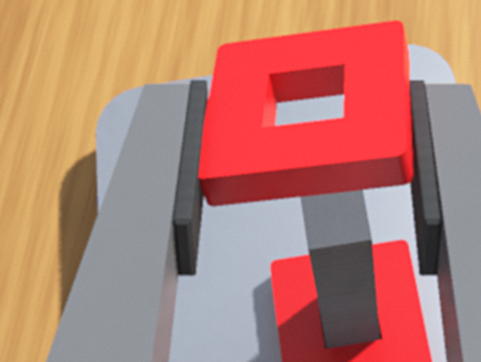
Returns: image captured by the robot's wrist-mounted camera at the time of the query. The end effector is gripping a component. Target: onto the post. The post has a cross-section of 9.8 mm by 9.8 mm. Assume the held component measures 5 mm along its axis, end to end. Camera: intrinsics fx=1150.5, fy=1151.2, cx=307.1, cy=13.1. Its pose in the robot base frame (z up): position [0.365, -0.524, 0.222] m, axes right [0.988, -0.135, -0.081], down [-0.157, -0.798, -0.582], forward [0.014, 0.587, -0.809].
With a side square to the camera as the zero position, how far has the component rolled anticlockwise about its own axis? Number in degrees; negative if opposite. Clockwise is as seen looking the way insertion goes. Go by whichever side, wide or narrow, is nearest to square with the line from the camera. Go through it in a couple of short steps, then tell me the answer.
Across its lower end, its midline runs from [217, 136] to [411, 112]
Square to the camera, that would run from [217, 152] to [408, 97]
So it's rolled about 13° clockwise
=> -13
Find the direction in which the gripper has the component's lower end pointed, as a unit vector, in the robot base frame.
[0.09, -0.31, -0.95]
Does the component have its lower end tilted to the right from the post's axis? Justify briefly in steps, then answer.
Lower end at [313, 124]
10 mm back along its center line: [297, 68]
If it were straight, that would be at [306, 85]
The difference has a component of 7.5 px to the left
At about 7.87 px/mm, that's 7.5 / 7.87 = 1.0 mm
Its top leans asin(1.0 / 10) = 6° that way, so its lower end points to the right
=> yes
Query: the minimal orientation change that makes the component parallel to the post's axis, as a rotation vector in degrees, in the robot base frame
[18, 5, 0]
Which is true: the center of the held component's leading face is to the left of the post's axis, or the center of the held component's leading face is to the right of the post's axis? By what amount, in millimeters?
1.3 mm left
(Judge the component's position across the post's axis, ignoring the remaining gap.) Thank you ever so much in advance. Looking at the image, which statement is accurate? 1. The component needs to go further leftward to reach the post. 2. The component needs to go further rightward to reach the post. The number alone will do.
2
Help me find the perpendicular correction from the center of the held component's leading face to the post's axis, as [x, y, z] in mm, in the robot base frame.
[1.3, 0.0, 0.0]
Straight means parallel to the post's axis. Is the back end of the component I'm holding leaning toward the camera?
No.
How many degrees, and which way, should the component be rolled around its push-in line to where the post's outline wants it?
8° counterclockwise.
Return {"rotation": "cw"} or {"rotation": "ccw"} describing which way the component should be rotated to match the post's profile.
{"rotation": "ccw"}
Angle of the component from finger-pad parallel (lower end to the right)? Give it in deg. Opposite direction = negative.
+12
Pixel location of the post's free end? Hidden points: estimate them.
[335, 215]
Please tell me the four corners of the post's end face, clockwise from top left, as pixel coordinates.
[299, 191], [361, 181], [372, 239], [307, 249]
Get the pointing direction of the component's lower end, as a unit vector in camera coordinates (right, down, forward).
[0.21, 0.78, 0.59]
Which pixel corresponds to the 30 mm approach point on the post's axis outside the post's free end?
[321, 115]
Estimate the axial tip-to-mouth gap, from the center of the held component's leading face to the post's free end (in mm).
27.8
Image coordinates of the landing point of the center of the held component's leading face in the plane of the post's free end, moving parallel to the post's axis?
[327, 216]
